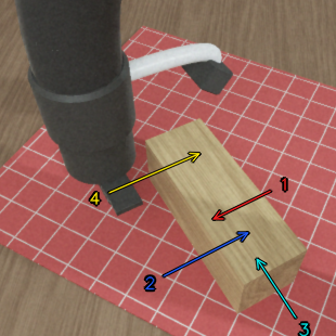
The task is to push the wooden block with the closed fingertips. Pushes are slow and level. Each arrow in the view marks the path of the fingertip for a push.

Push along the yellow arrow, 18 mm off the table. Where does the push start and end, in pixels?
From (109, 192) to (198, 153)

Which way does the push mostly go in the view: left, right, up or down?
right

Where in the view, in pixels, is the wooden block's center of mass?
(217, 209)

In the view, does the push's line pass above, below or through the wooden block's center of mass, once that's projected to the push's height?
Above it

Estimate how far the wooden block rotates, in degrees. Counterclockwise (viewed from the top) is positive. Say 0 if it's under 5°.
-32
